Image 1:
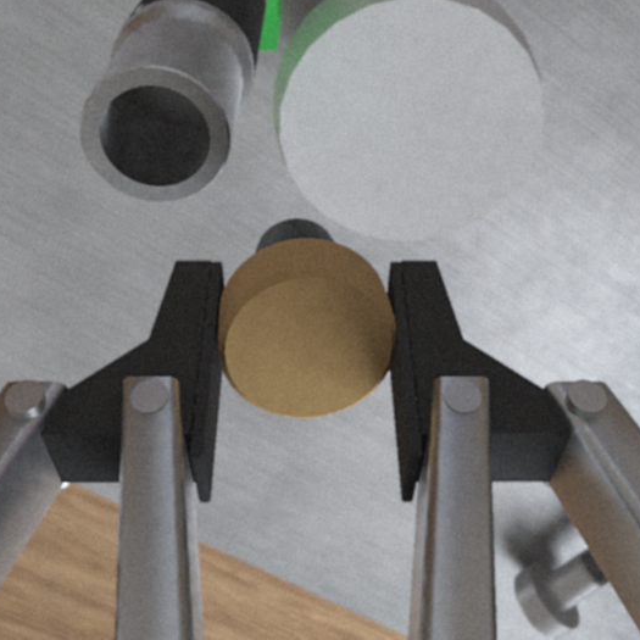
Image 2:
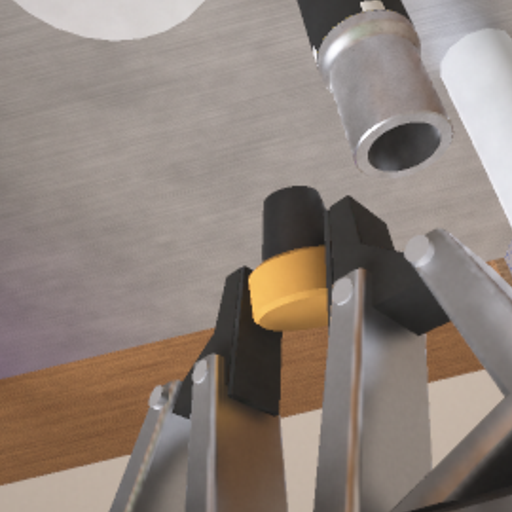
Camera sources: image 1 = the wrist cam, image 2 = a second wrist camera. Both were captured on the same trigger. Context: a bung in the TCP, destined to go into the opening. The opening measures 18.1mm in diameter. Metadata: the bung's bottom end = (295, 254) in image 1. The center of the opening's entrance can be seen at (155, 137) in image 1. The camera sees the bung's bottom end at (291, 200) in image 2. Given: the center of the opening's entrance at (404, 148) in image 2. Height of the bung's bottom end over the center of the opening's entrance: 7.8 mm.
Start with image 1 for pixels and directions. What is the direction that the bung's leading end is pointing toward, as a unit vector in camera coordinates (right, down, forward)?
[-0.08, -0.40, 0.91]

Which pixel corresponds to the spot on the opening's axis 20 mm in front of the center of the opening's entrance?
(131, 195)

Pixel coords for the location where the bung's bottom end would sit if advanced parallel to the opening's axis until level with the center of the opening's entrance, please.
(296, 230)

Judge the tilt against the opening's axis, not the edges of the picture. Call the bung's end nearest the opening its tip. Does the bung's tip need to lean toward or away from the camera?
It needs to lean toward the camera.

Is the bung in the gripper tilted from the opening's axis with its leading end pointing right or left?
left

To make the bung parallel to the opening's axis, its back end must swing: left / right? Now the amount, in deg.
left, 4°

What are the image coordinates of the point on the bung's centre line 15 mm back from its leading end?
(302, 302)

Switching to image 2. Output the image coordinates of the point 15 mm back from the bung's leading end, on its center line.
(303, 260)

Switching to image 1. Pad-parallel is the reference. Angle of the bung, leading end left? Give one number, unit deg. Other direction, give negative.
4

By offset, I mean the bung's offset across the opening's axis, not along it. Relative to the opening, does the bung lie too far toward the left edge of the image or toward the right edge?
It lies too far toward the right edge.

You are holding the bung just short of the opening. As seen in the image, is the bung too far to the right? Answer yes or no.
Yes

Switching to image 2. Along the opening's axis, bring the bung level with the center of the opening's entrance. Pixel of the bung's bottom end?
(286, 174)

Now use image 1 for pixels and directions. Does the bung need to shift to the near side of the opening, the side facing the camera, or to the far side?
near

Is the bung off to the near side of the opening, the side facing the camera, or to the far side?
far
